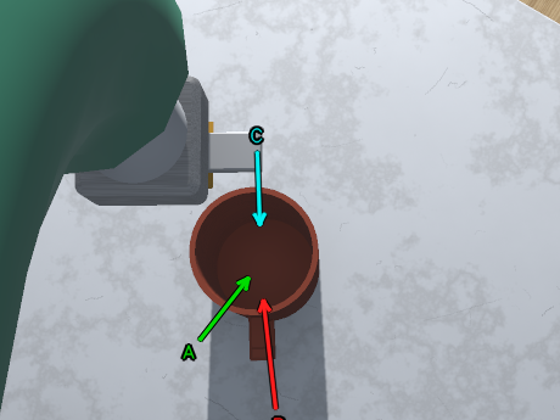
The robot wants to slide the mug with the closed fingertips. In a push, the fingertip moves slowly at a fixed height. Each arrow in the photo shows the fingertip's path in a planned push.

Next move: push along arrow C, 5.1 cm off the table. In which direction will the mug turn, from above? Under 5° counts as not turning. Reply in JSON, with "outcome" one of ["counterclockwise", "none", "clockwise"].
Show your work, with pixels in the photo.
The push goes from (257, 152) to (259, 224).
In the photo, it goes mostly down.
The center of mass is at (261, 270).
The push's line passes through the center of mass.
Pushing down, through the center of mass, slides it with almost no turn.
Answer: {"outcome": "none"}
